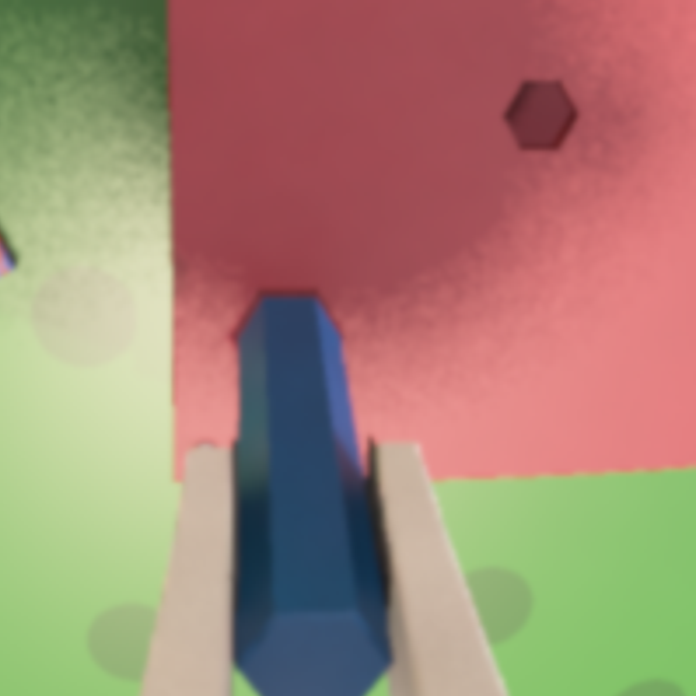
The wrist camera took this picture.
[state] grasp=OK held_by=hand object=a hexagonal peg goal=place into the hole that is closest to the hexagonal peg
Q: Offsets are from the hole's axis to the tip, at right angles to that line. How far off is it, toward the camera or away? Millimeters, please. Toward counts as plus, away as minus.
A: +3.9 mm
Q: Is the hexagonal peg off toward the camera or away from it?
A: toward
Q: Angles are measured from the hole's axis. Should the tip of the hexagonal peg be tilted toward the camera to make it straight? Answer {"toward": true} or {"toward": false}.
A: {"toward": false}
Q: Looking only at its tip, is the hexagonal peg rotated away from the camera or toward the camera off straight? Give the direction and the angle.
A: Toward the camera, 6°
